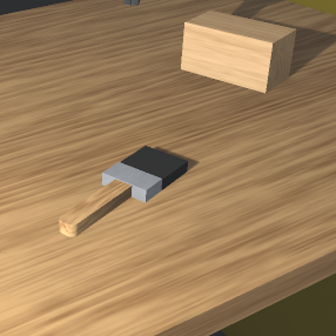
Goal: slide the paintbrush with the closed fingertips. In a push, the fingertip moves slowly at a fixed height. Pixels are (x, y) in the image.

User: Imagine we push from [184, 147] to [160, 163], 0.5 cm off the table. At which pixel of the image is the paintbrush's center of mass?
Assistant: [128, 184]

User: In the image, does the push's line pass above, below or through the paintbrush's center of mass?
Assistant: Through it

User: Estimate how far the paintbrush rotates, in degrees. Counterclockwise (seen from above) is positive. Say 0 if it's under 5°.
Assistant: 0
